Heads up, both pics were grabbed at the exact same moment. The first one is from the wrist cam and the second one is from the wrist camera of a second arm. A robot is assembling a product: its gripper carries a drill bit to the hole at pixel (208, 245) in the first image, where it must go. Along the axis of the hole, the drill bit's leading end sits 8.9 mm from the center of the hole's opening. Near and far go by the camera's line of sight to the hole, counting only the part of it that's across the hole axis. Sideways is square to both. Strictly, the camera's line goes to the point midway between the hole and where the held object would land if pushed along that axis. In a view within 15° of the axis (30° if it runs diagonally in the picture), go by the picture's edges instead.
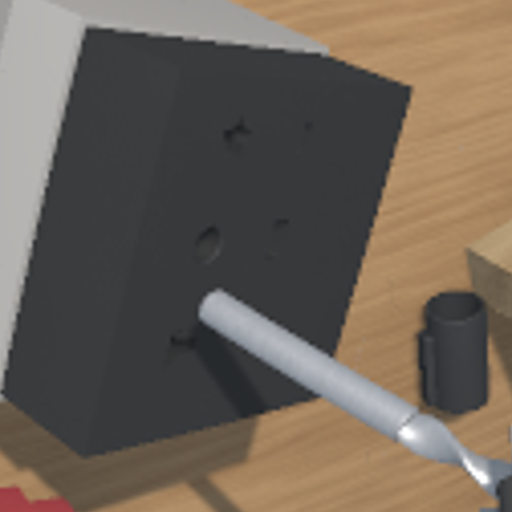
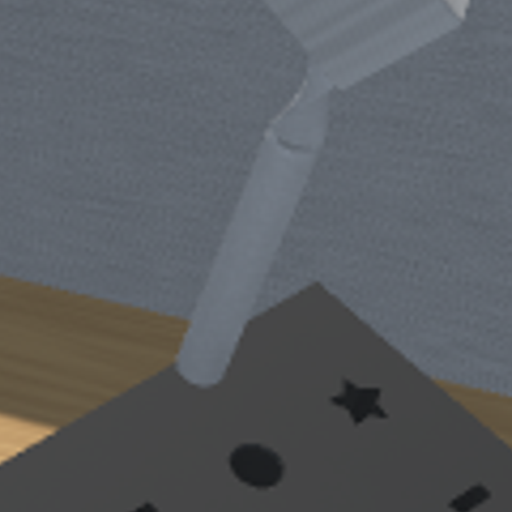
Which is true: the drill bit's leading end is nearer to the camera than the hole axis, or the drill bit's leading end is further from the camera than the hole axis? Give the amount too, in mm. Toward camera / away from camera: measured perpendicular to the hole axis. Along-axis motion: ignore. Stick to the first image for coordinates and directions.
Nearer, 5.6 mm

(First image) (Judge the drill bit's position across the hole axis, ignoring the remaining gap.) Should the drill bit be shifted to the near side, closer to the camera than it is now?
No

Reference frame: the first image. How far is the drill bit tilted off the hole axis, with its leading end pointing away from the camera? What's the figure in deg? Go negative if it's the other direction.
-3.8

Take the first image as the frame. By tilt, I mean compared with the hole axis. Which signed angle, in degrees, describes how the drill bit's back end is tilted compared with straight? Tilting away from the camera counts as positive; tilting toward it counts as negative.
+3.8°
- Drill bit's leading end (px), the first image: [210, 304]
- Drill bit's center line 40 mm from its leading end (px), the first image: [472, 462]
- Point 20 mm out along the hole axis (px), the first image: [321, 305]
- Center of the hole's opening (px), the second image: [257, 465]
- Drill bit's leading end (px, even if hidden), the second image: [199, 369]
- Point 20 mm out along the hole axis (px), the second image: [322, 322]
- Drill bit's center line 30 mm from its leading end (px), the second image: [291, 146]
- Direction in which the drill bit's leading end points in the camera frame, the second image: [-0.14, 0.52, 0.84]
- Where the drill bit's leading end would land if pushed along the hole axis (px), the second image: [174, 431]
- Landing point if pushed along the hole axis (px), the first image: [161, 276]

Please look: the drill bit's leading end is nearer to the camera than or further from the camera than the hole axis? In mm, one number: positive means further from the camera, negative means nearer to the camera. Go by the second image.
0.0
